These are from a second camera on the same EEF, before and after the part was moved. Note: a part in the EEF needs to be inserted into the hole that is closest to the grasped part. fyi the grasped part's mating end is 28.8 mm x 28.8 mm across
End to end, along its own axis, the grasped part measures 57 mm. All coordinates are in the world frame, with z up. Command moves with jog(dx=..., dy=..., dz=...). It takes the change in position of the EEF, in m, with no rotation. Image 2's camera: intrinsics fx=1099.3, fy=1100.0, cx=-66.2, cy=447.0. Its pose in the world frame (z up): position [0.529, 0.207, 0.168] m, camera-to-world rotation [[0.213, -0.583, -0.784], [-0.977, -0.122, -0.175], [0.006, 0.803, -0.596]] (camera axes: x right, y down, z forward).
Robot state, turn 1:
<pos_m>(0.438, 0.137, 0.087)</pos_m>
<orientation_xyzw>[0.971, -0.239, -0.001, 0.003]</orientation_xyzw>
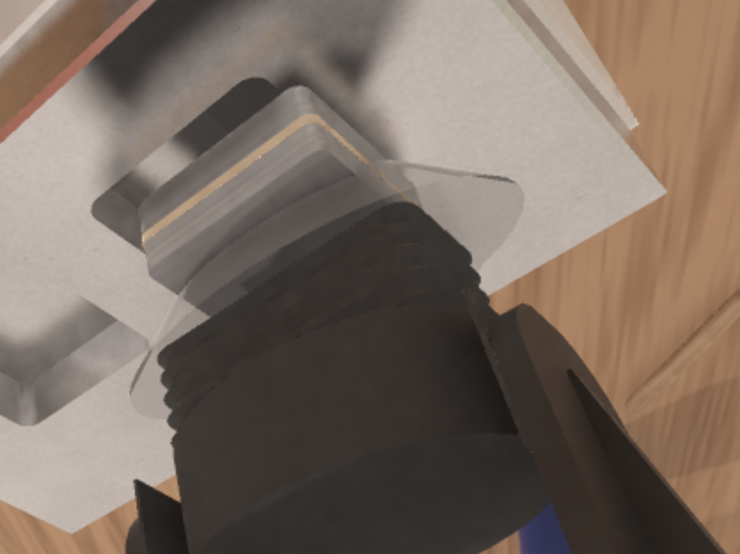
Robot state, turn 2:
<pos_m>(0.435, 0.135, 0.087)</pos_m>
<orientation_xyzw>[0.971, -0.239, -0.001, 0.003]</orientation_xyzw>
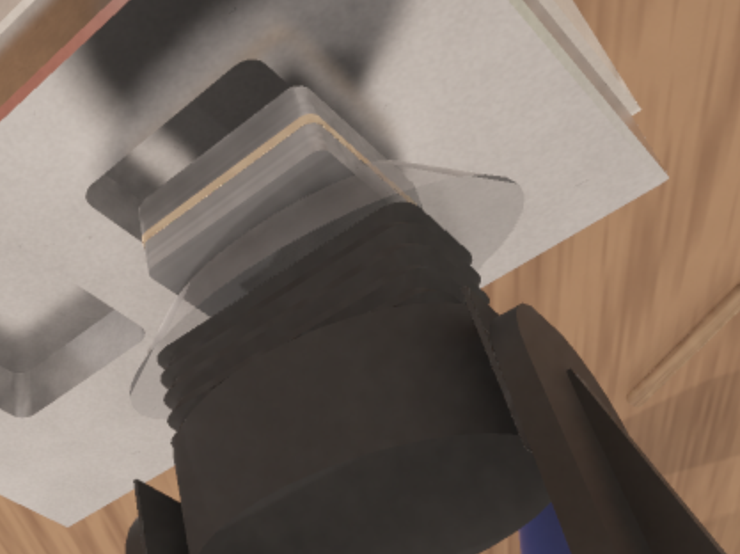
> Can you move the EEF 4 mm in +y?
jog(dx=0.000, dy=0.004, dz=0.000)

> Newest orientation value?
[0.971, -0.239, -0.001, 0.003]
